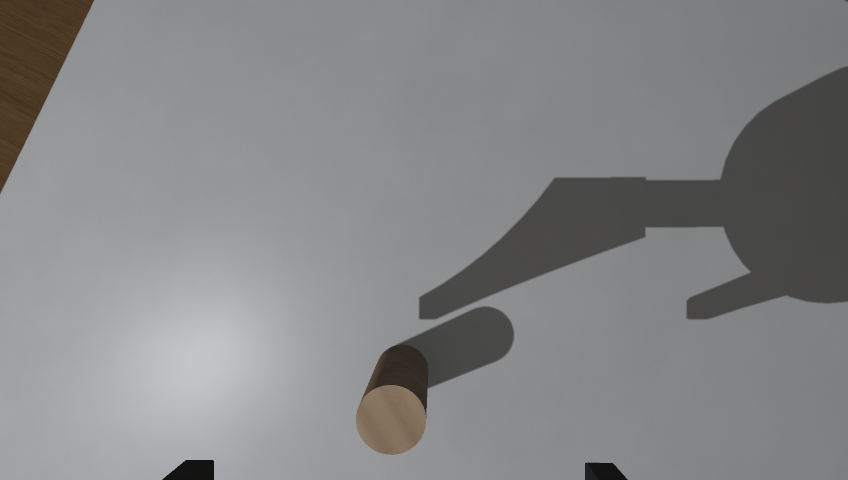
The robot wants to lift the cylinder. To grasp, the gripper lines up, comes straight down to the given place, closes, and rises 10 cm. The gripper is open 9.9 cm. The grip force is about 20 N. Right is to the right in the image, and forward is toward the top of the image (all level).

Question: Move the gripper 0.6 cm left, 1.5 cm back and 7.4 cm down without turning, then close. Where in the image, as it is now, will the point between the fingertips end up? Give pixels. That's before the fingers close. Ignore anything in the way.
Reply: [397, 424]

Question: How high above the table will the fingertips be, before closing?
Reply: 2.4 cm

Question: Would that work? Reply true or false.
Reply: false

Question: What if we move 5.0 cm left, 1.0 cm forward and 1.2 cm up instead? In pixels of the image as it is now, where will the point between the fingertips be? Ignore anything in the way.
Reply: [189, 454]

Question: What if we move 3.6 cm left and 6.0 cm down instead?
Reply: [314, 398]
